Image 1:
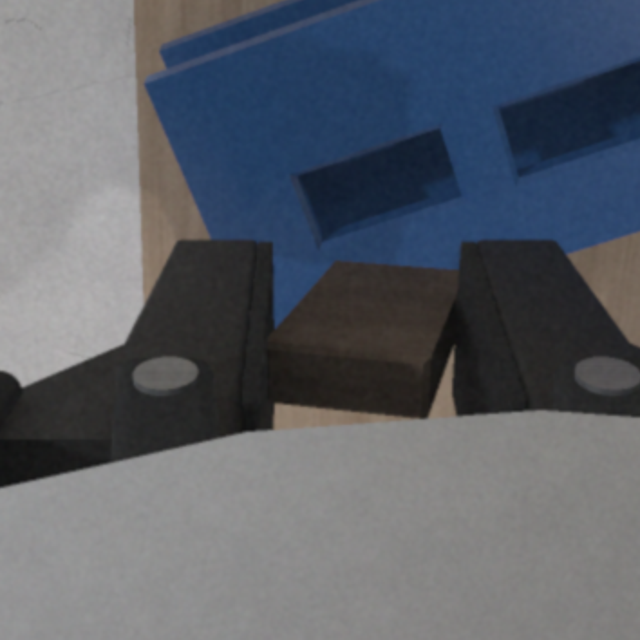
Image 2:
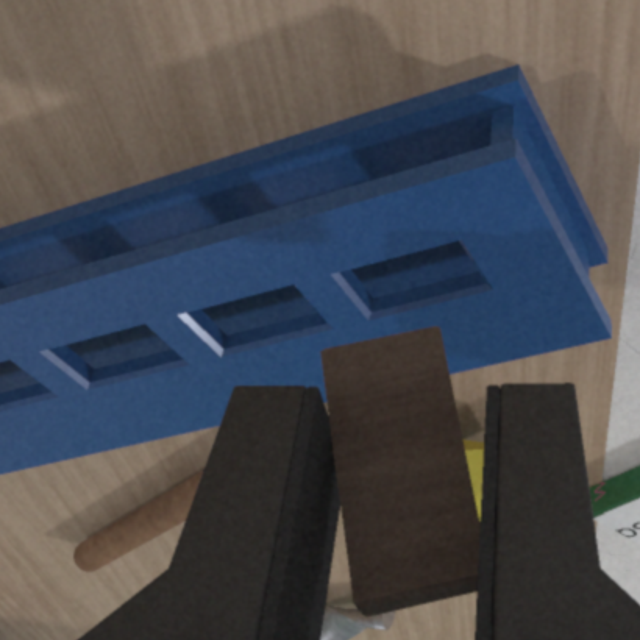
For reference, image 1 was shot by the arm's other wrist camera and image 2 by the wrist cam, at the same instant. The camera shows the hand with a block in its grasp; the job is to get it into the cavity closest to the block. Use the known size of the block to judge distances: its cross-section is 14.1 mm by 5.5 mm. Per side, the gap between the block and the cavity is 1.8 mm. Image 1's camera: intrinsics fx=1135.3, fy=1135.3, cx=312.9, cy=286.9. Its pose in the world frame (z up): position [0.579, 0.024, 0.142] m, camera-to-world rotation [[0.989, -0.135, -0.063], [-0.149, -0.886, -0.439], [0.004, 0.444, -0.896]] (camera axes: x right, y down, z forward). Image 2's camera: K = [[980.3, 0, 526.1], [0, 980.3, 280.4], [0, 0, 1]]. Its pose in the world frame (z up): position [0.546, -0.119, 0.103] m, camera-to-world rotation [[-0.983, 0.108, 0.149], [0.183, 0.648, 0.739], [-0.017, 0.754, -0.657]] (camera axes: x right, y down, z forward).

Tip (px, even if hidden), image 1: (399, 288)
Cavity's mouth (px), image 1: (380, 188)
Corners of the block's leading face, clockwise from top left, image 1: (341, 264), (461, 273), (459, 313), (340, 303)
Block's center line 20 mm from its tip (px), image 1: (366, 345)
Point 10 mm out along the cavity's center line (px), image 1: (385, 221)
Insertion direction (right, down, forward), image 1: [0.00, -0.44, 0.90]
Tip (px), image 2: (383, 345)
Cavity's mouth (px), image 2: (412, 282)
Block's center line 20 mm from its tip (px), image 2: (410, 506)
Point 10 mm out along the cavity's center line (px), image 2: (405, 341)
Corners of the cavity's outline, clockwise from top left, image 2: (338, 276), (458, 244), (486, 287), (370, 316)
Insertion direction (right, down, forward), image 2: [0.02, -0.75, 0.66]
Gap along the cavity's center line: 15.0 mm
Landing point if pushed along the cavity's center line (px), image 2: (396, 253)
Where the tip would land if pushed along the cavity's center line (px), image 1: (390, 233)
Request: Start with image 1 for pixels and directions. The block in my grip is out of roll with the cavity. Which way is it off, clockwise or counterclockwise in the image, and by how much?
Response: Clockwise, by 20°.
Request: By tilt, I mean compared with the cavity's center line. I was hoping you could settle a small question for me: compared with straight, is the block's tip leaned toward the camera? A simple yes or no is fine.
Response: No
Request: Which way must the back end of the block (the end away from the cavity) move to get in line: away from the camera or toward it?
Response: Away from the camera
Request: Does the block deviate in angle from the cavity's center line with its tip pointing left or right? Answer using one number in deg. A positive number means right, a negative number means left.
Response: 11
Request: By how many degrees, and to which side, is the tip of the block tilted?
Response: 11° to the right
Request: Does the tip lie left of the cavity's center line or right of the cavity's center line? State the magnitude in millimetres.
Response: 0.4 mm right
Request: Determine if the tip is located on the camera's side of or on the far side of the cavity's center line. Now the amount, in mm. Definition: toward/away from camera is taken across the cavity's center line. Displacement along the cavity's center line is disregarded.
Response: 5.9 mm to the far side
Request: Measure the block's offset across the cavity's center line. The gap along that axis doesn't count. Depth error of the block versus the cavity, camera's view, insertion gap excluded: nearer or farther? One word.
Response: farther
